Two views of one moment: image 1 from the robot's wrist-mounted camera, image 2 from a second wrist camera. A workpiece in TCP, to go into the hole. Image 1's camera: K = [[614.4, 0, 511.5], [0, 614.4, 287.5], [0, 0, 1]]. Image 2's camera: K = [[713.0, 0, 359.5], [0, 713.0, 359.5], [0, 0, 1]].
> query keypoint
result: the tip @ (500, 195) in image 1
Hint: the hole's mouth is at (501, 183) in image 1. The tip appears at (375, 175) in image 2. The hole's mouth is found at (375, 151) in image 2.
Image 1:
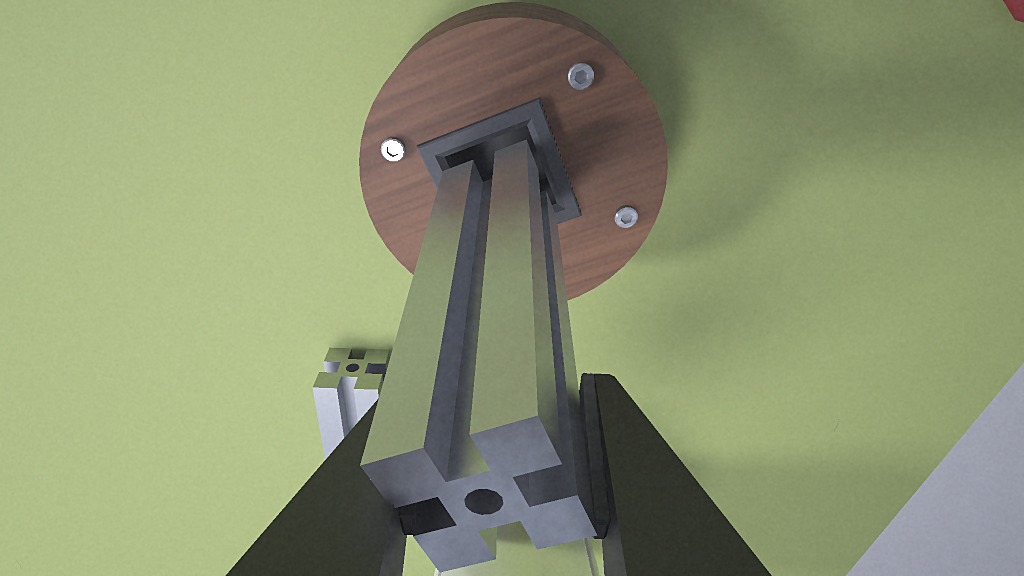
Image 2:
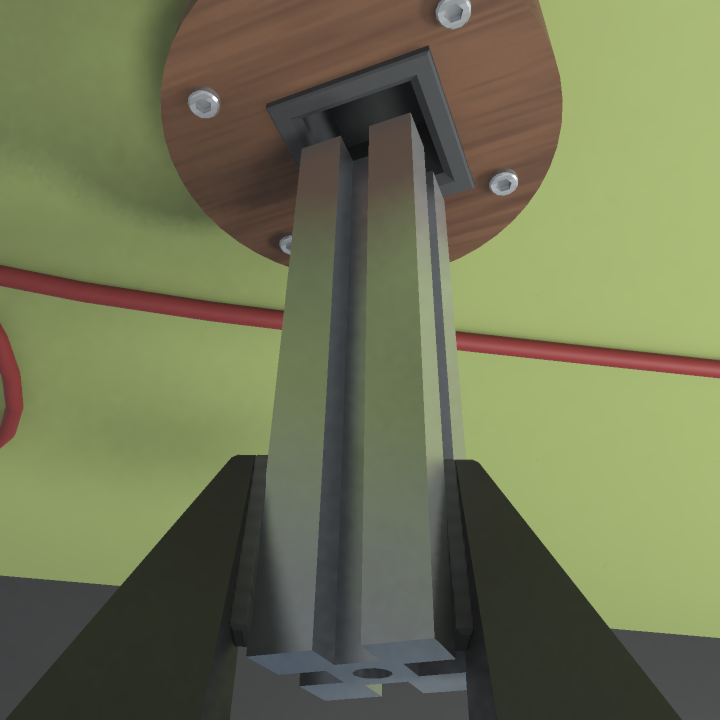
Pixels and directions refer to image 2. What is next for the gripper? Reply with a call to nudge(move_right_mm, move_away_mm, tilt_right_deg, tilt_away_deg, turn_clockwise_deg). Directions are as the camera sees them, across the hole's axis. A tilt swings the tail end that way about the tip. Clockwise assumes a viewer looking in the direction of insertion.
nudge(0.0, 0.0, 0, 0, 0)
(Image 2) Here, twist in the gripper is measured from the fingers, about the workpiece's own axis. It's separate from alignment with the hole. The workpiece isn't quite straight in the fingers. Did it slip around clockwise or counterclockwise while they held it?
It slipped around counterclockwise, 22 degrees.
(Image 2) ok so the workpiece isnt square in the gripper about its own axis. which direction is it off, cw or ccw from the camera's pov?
ccw
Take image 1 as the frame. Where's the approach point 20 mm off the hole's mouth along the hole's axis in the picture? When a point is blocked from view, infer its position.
(499, 219)
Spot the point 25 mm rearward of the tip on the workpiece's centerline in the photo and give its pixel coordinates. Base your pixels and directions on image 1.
(498, 246)
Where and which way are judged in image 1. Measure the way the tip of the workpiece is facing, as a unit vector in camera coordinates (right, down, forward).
[0.01, -0.53, 0.85]
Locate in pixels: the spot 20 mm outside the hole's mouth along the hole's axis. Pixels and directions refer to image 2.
(375, 223)
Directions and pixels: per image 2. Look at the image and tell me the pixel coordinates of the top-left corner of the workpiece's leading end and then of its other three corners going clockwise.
(301, 148), (410, 112), (444, 200), (345, 229)
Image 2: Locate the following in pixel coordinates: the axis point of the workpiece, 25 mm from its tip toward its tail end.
(374, 274)
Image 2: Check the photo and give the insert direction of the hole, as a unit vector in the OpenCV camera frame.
[0.02, -0.79, 0.61]
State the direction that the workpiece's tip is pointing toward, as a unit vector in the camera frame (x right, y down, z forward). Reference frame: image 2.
[0.02, -0.79, 0.61]
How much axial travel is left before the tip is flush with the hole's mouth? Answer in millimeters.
7 mm
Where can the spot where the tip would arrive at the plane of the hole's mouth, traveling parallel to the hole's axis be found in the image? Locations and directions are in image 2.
(375, 151)
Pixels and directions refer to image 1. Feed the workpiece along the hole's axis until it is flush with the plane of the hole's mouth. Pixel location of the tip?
(501, 182)
